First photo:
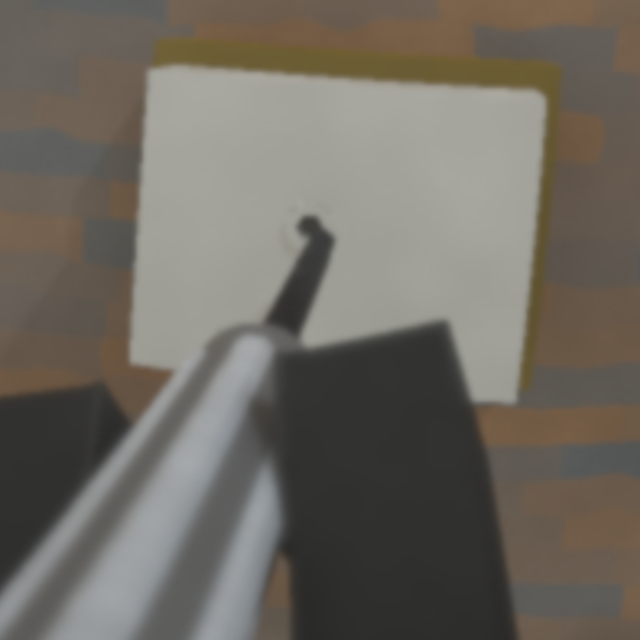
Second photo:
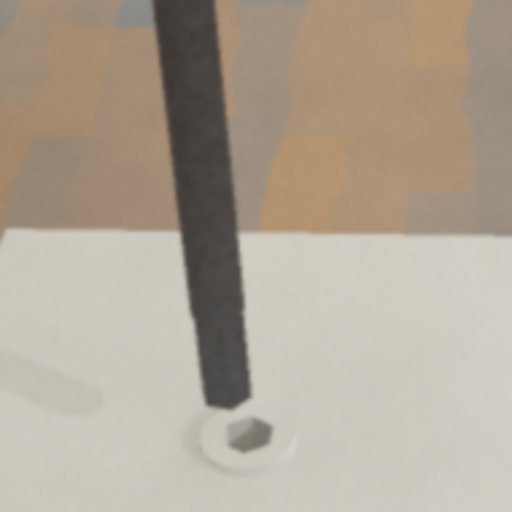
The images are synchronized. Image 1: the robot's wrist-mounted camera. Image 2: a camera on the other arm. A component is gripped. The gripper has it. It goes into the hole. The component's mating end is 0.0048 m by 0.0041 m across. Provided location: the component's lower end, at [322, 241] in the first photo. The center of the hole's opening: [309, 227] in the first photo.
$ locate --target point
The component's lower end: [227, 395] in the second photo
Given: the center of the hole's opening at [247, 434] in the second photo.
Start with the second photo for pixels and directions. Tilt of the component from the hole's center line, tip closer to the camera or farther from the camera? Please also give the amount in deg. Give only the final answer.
1 degree farther
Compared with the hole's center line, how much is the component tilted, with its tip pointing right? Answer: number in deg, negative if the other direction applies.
-1
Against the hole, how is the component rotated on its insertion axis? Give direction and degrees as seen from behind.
Anticlockwise 18°
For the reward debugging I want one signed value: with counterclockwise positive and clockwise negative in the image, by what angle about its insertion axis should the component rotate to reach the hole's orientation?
-18°
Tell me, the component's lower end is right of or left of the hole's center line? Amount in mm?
1 mm left
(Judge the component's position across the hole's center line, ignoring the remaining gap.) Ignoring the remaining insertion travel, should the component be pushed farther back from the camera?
Yes.
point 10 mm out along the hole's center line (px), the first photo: [302, 239]
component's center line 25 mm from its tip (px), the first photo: [307, 273]
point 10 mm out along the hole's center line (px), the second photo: [237, 349]
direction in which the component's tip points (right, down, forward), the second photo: [0.03, 0.80, 0.60]
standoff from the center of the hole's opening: 7 mm
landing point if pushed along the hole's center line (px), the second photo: [235, 458]
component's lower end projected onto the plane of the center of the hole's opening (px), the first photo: [327, 233]
